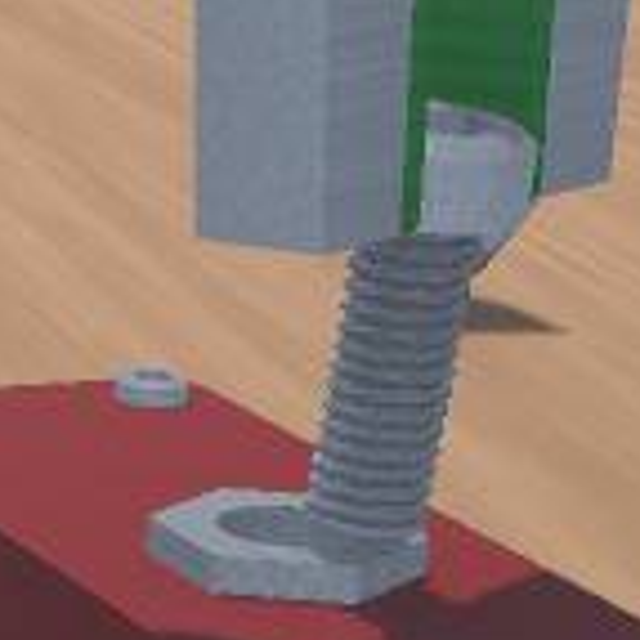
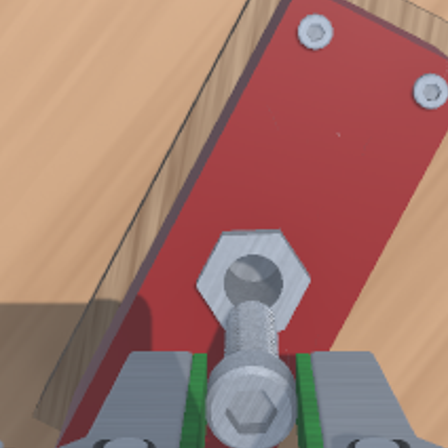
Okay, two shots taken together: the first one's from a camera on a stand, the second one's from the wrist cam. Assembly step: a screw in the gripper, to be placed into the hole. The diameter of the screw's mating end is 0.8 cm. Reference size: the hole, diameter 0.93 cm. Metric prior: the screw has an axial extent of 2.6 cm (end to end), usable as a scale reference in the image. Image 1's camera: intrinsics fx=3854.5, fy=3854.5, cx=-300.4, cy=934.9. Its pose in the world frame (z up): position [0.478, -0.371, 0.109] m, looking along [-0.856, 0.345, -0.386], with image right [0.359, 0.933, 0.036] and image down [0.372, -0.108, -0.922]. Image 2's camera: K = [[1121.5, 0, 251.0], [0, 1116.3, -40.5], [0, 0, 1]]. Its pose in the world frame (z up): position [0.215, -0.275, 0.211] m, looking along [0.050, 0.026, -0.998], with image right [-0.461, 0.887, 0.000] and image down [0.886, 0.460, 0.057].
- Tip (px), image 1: [363, 519]
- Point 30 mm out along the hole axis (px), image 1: [334, 56]
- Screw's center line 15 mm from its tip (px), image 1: [406, 290]

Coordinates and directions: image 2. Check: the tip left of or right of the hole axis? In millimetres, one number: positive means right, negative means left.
0

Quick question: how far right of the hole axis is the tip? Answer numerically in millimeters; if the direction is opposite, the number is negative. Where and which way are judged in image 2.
0
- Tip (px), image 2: [251, 323]
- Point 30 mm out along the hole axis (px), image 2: [253, 362]
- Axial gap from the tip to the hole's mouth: 2 mm
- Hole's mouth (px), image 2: [253, 283]
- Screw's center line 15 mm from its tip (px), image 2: [251, 371]

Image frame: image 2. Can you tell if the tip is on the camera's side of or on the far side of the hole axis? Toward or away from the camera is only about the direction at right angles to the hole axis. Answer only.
Far side

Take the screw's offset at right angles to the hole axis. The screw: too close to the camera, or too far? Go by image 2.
Too far
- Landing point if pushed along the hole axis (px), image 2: [251, 318]
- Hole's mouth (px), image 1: [288, 526]
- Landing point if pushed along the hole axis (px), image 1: [360, 546]

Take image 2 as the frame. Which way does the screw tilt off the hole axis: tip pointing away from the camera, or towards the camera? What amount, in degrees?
5° towards

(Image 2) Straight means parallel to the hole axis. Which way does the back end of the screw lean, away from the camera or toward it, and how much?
Away from the camera, 5 degrees.

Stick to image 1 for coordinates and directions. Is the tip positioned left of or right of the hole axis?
Right

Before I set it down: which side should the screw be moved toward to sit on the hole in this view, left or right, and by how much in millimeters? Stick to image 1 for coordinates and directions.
Left, 5 millimeters
